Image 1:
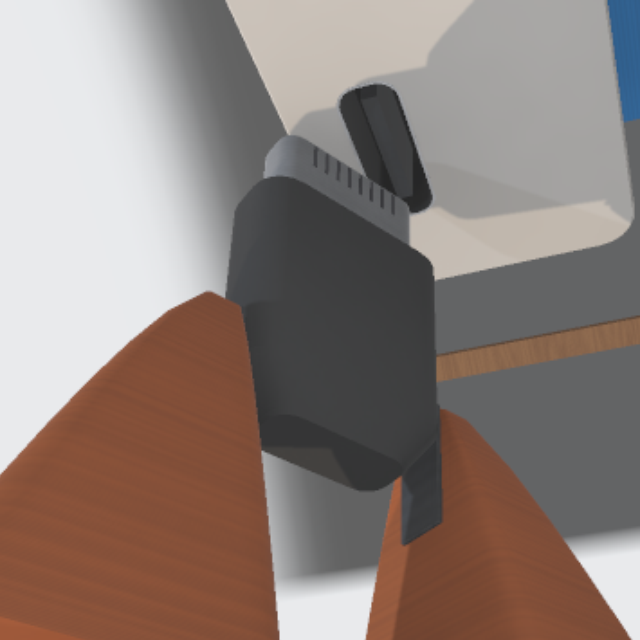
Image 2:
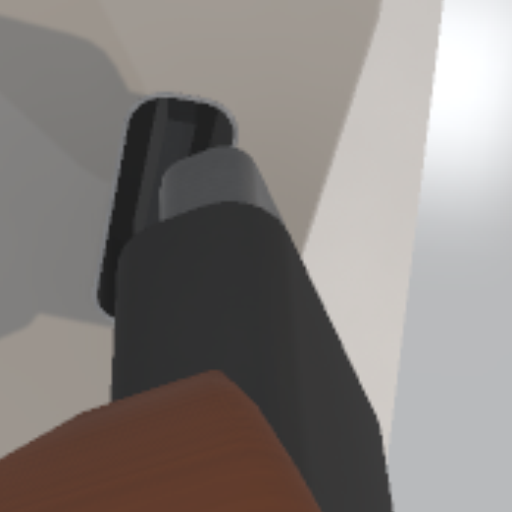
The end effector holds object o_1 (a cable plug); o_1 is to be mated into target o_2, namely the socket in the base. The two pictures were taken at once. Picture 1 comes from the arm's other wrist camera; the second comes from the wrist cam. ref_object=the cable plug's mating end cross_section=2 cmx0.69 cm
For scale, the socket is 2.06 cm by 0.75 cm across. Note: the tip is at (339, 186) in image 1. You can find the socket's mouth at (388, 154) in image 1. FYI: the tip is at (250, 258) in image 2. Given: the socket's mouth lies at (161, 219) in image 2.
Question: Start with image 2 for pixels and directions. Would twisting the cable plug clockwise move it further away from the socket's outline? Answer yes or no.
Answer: No

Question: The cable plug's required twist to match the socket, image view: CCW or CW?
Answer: CW

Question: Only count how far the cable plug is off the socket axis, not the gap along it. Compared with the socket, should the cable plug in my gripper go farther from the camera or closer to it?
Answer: It should go closer to the camera.

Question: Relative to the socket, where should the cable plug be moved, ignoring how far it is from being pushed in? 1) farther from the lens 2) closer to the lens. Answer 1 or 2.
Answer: 2

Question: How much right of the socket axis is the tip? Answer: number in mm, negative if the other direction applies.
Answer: 6.5

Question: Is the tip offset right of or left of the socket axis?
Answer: Right
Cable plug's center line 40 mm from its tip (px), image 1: (329, 441)
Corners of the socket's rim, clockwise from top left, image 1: (333, 94), (392, 78), (437, 207), (384, 220)
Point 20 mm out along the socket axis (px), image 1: (387, 268)
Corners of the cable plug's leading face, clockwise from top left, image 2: (149, 169), (242, 134), (339, 338), (257, 365)
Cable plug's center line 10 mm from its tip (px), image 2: (256, 351)
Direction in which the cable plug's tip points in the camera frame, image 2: [0.00, -0.71, 0.70]
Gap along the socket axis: 3.4 mm
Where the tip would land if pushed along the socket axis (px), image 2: (248, 230)
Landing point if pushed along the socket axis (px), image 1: (340, 167)
